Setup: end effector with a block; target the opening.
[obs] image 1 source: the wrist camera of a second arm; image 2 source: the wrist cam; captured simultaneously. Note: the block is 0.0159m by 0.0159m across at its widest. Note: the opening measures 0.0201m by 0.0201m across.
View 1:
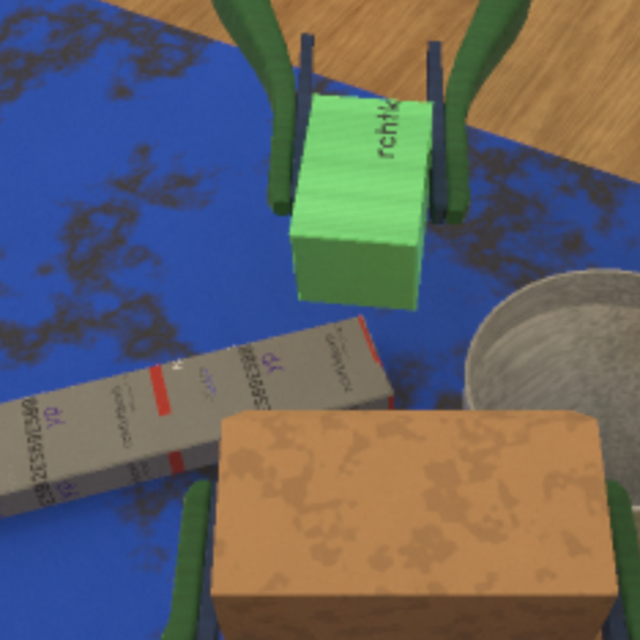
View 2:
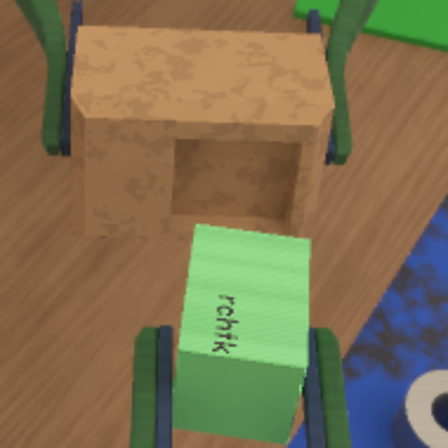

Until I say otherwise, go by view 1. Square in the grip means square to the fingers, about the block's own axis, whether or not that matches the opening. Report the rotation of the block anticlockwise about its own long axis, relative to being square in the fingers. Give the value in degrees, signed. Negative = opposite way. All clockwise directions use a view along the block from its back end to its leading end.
-5.4

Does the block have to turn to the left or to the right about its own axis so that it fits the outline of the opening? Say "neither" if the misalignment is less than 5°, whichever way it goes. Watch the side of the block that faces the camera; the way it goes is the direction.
neither

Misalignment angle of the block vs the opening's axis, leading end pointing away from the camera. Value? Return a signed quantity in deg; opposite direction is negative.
0.9

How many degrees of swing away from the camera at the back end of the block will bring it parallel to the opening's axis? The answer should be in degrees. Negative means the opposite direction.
0.9

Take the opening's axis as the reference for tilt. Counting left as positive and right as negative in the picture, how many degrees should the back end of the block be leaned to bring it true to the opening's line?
6.9°

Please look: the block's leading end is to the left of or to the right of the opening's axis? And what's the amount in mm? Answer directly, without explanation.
0.1 mm right

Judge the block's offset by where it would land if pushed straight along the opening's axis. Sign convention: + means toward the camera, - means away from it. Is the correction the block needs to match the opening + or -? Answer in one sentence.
The correction is -.

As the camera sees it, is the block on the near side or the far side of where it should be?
the near side

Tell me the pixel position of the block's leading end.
(354, 274)

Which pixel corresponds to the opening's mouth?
(354, 460)

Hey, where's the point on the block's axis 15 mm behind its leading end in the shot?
(368, 181)

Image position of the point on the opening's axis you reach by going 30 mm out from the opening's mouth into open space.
(354, 255)

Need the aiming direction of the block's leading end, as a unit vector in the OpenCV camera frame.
[-0.12, 0.83, -0.54]

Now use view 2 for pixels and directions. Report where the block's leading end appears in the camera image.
(245, 270)

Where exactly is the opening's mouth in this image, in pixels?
(234, 188)

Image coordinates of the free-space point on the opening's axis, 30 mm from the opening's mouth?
(245, 329)

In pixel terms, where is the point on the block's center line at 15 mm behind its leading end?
(238, 351)

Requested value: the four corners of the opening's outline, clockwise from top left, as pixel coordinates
(175, 138), (303, 142), (288, 234), (169, 230)

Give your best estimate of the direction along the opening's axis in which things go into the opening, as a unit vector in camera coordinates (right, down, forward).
[-0.01, -0.64, 0.77]

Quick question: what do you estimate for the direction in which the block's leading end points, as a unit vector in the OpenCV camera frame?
[0.11, -0.61, 0.78]

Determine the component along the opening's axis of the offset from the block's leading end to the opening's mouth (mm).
23.6

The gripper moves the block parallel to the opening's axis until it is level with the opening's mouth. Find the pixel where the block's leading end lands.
(236, 163)

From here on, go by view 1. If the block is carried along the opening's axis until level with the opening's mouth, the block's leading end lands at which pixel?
(355, 442)
